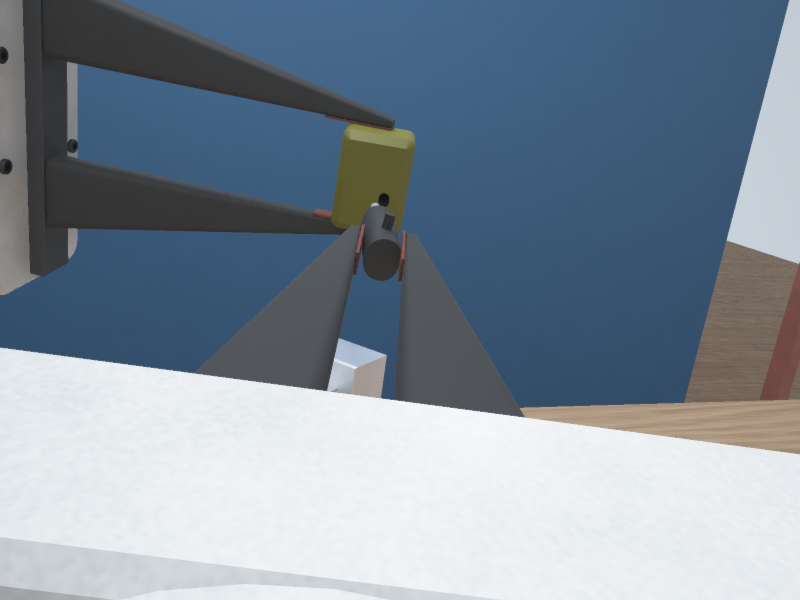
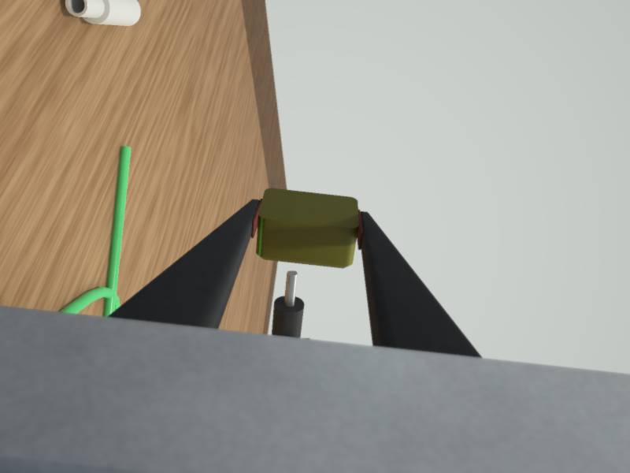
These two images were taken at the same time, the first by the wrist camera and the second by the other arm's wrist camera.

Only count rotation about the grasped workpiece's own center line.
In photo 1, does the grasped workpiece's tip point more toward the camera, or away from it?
Away
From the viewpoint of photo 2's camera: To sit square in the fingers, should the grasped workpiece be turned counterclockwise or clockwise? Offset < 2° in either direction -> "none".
Clockwise
